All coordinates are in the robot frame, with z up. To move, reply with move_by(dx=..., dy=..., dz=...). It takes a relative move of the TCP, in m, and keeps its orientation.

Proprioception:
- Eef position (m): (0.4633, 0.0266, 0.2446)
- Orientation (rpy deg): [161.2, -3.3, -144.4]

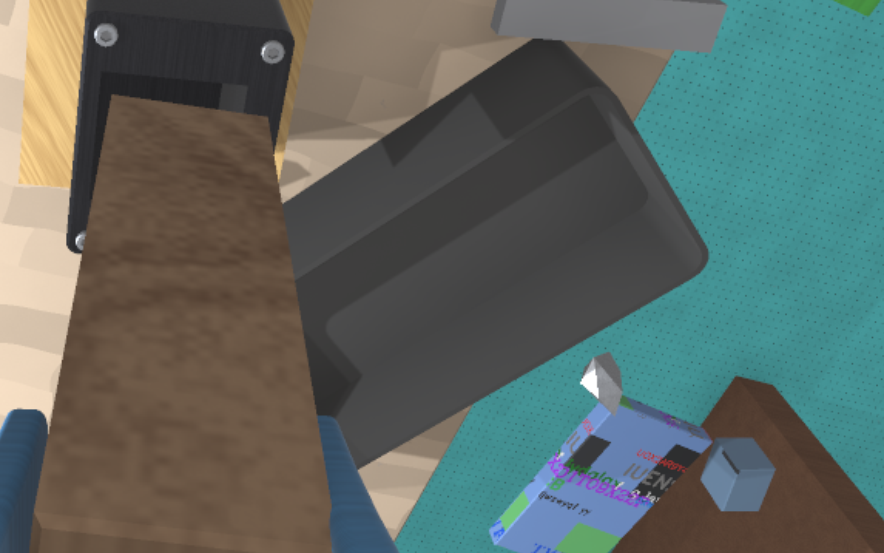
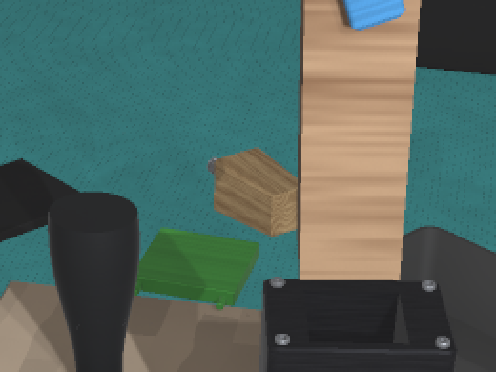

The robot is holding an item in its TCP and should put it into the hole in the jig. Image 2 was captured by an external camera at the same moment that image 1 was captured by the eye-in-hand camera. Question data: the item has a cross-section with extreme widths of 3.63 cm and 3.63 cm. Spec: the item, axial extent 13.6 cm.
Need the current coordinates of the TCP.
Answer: (0.4633, 0.0266, 0.2446)
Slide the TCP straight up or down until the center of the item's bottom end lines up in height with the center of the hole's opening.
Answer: move_by(dx=0.0000, dy=0.0000, dz=-0.0254)
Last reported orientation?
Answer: [161.2, -3.3, -144.4]
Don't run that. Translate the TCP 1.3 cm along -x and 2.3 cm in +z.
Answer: move_by(dx=-0.0130, dy=0.0000, dz=0.0230)
